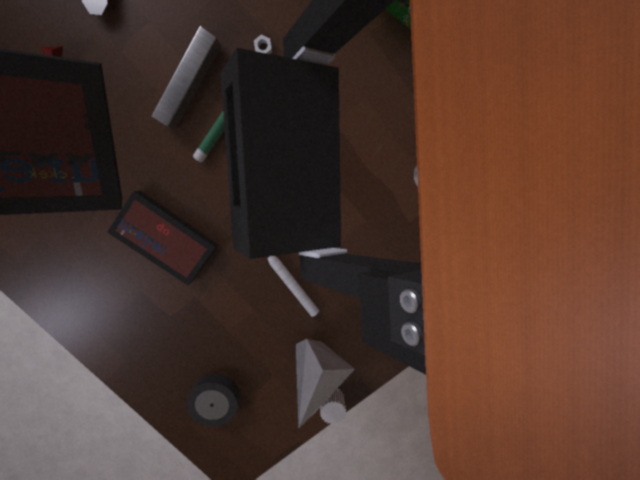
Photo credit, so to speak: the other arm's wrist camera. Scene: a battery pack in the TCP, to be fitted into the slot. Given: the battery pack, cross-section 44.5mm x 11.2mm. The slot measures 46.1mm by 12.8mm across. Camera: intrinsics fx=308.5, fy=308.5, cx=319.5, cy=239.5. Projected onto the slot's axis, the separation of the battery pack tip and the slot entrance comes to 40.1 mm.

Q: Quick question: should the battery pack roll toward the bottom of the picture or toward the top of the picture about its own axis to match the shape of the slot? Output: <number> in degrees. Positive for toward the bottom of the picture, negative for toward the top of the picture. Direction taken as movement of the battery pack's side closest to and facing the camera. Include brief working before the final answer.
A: Across its tip, its midline runs from (100, 63) to (122, 203)
Matched to the slot, that would run from (102, 67) to (121, 208)
So it's rolled about 21° toward the bottom of the picture
Answer: -21
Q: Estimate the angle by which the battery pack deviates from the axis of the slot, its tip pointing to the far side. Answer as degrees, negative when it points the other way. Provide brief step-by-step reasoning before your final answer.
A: If it were straight, the battery pack would be seen about 94° from end-on
It's seen about 94° from end-on
Its back end leans 94 - 94 = 0°
Answer: 0
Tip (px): (112, 140)
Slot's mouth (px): (232, 148)
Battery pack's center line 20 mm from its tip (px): (32, 137)
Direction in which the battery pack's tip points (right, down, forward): [0.87, -0.10, 0.48]
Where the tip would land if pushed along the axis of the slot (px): (234, 146)
